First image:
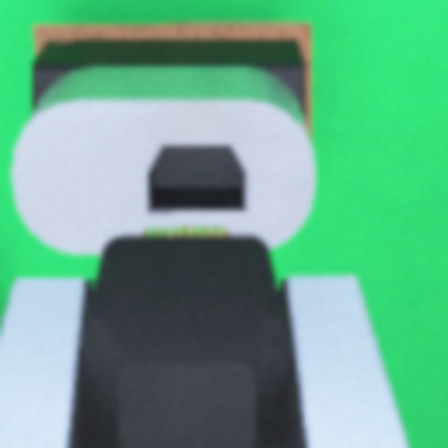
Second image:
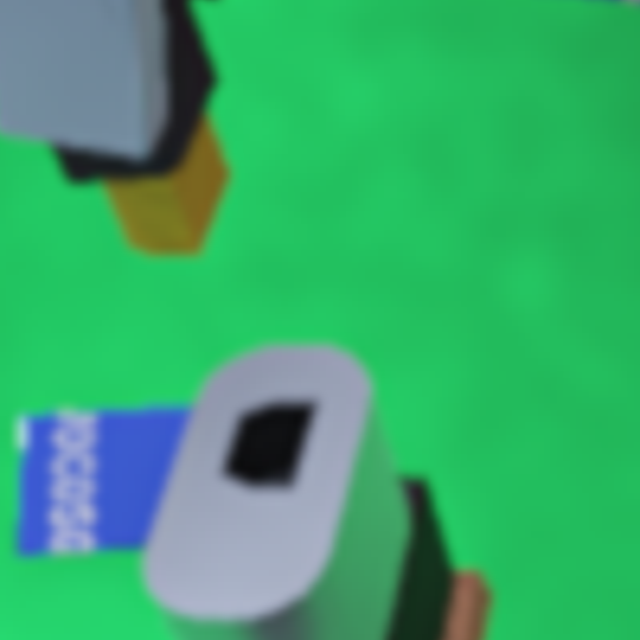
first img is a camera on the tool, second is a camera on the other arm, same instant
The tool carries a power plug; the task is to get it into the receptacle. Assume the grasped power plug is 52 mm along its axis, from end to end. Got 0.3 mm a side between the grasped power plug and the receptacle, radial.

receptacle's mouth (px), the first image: (196, 178)
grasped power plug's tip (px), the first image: (185, 263)
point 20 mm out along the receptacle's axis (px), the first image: (195, 214)
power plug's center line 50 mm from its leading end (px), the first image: (187, 404)
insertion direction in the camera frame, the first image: [-0.01, -0.15, 0.99]
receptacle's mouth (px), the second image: (268, 443)
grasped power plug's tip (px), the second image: (179, 217)
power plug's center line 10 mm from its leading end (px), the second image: (154, 156)
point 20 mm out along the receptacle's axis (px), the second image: (231, 344)
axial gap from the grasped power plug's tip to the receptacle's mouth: 43.9 mm
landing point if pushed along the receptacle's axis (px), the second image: (263, 449)
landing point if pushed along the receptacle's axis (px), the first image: (190, 176)

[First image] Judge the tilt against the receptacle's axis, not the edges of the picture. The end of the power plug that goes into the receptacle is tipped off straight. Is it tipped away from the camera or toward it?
away

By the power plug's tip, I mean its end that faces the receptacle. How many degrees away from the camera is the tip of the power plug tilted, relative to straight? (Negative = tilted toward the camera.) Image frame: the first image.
3°

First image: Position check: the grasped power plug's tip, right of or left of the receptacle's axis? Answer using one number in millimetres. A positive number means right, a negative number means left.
-1.0

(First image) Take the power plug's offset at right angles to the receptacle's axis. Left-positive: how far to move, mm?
-1.0 mm
